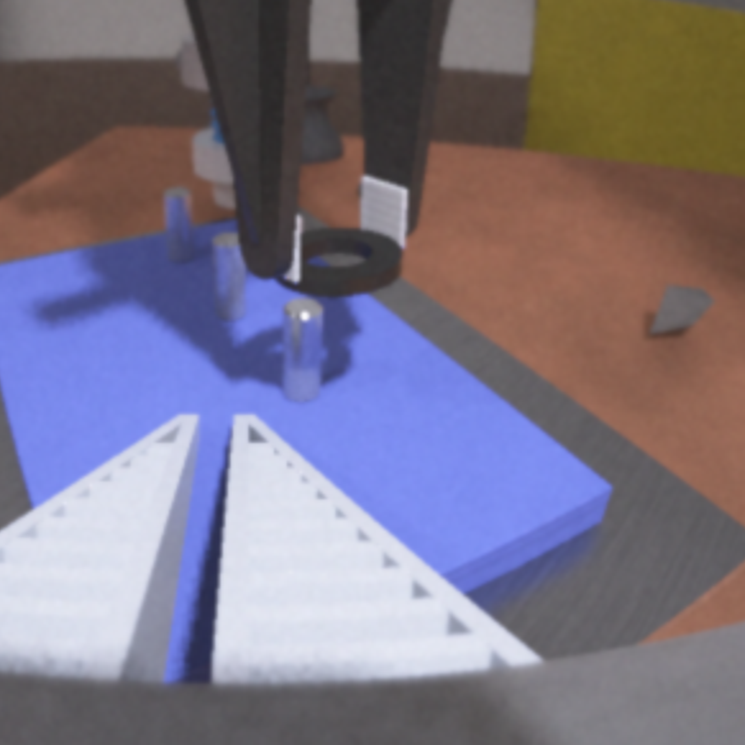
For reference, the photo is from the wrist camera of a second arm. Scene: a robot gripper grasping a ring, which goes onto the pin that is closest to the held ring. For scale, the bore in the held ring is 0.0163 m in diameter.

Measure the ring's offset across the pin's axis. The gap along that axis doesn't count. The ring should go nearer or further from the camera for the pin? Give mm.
Further, 9.4 mm.

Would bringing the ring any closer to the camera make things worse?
Yes

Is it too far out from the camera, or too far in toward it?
Too far in toward the camera, 9.4 mm.

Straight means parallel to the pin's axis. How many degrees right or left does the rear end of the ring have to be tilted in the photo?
3° right.

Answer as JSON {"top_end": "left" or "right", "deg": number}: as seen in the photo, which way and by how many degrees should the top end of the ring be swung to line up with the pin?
{"top_end": "right", "deg": 3}

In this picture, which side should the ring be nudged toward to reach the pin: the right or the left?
It should be nudged toward the left.
